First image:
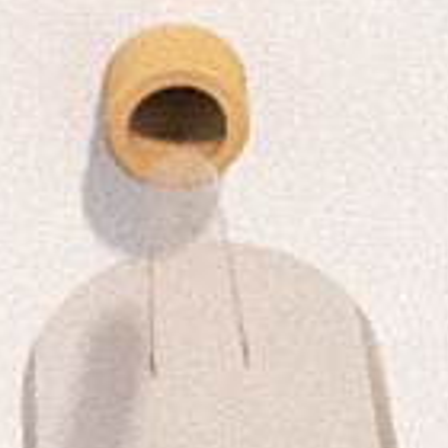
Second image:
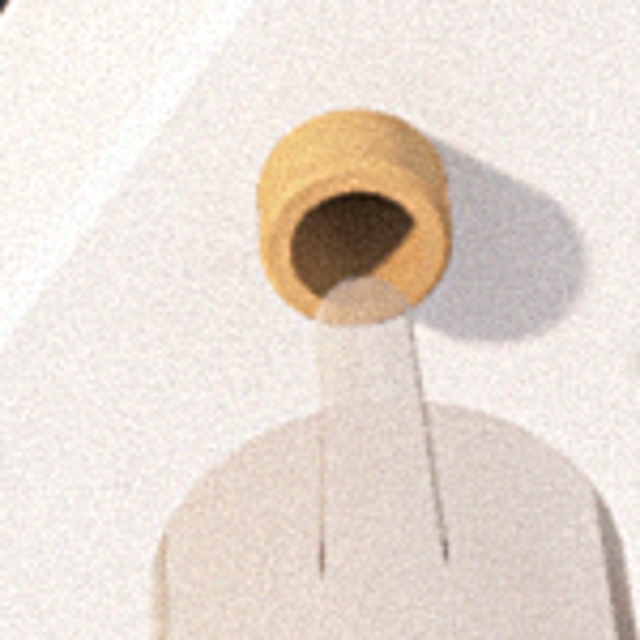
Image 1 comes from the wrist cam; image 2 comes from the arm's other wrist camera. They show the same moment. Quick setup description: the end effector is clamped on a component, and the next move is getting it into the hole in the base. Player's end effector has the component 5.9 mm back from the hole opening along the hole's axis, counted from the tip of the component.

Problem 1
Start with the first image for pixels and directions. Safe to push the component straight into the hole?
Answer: Yes. It's lined up and straight, so guide it straight in.

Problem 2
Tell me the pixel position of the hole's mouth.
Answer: [177, 129]

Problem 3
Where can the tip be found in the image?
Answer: [181, 182]

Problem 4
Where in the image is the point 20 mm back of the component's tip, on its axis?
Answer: [200, 375]

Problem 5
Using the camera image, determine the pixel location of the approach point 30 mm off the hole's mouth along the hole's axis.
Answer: [205, 416]

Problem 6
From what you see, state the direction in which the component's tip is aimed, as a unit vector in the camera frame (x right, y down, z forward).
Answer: [0.01, -0.70, 0.71]

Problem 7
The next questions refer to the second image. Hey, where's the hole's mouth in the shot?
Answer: [356, 249]

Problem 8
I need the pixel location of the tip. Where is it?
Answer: [363, 318]

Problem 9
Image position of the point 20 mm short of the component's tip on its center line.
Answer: [385, 576]

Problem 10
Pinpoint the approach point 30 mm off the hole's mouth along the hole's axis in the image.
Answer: [386, 633]

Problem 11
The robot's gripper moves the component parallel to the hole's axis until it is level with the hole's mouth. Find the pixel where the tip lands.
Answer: [358, 250]

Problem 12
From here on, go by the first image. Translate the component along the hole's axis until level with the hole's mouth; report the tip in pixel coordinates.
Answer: [176, 131]
